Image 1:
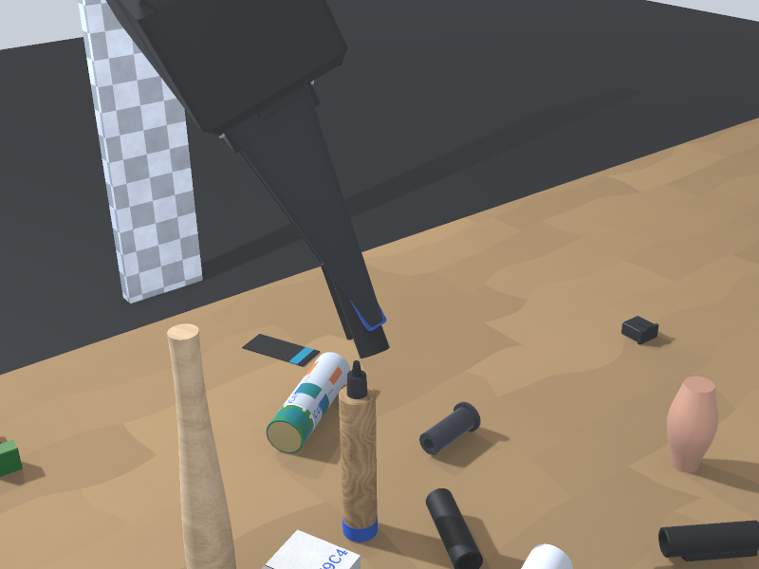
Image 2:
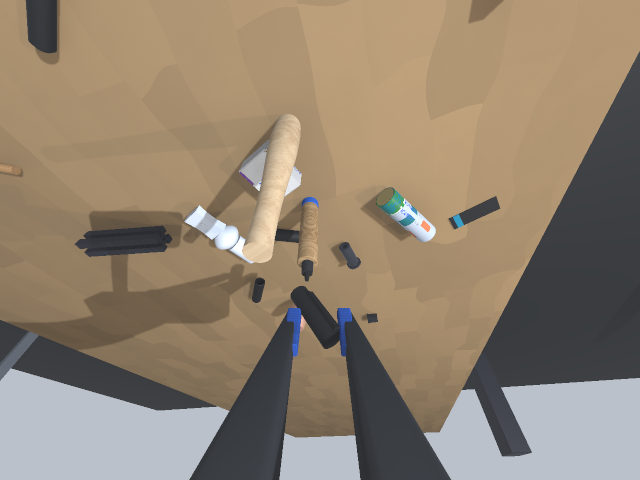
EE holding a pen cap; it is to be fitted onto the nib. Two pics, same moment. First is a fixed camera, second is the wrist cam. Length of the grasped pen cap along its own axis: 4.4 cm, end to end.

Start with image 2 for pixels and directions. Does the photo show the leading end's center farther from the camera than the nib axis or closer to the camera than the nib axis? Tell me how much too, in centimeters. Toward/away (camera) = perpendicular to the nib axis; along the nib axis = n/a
0.7 cm farther

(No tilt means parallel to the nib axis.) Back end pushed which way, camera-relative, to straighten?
Away from the camera.
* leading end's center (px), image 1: (375, 353)
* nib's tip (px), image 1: (356, 362)
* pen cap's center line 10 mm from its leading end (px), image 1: (366, 330)
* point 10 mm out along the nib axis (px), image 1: (356, 341)
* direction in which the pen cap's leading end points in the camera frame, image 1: [0.34, 0.94, 0.02]
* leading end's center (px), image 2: (298, 292)
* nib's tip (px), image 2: (306, 280)
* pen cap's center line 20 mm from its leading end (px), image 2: (312, 312)
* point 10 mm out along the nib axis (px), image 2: (306, 292)
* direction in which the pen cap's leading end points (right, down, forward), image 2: [-0.51, -0.49, 0.71]
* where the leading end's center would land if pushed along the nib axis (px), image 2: (299, 285)
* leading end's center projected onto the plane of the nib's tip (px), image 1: (375, 365)
